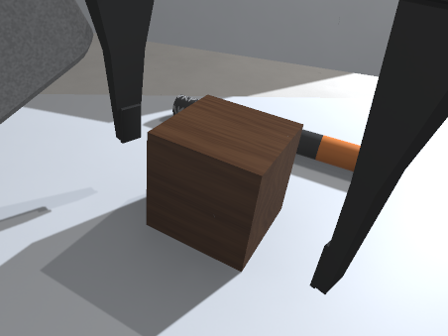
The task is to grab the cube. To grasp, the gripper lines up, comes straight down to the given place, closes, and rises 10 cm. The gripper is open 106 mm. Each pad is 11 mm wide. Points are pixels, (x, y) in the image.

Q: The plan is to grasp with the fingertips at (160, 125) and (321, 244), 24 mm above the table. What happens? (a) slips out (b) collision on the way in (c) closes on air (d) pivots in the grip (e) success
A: e
